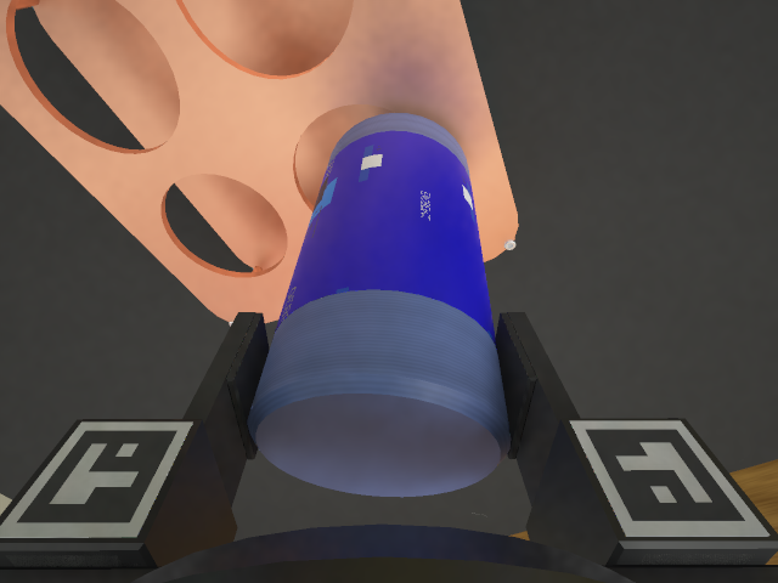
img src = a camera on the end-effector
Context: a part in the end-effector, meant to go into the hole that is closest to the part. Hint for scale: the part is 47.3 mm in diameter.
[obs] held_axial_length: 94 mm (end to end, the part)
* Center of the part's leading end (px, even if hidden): [397, 180]
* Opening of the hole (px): [364, 177]
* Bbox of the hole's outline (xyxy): [293, 104, 435, 235]
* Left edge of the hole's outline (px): [293, 165]
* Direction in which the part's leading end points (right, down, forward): [0.07, -0.71, 0.70]
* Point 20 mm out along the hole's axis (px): [357, 209]
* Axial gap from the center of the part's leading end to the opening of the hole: 1 mm
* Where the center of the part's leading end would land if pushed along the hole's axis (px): [397, 178]

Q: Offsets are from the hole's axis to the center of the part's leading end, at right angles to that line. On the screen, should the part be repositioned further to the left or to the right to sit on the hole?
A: It should be repositioned further to the left.

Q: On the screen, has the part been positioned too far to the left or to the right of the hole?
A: It has been positioned too far to the right.

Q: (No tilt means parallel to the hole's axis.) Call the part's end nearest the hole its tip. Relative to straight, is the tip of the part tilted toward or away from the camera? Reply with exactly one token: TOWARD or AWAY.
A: TOWARD

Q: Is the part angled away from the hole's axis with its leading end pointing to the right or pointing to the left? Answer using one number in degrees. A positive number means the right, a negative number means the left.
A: -1

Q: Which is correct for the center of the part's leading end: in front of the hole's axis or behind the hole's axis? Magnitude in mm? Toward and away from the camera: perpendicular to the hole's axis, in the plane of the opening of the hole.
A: 2 mm in front
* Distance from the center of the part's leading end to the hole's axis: 12 mm
